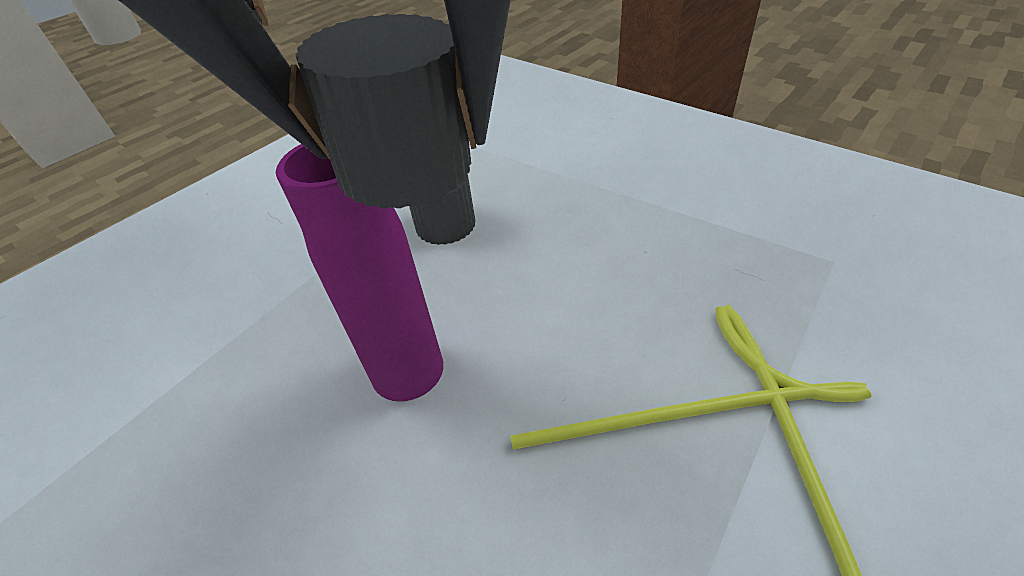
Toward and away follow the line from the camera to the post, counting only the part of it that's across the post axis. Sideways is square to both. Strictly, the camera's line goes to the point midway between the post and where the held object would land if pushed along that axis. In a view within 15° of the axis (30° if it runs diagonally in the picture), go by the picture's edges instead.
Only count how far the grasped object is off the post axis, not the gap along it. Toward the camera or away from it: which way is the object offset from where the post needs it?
Toward
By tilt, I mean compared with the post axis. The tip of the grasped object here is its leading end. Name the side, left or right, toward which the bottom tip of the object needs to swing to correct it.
right
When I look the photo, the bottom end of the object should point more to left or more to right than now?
right
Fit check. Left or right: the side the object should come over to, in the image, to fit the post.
Left
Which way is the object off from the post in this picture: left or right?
right
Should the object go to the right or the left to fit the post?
It should go to the left.
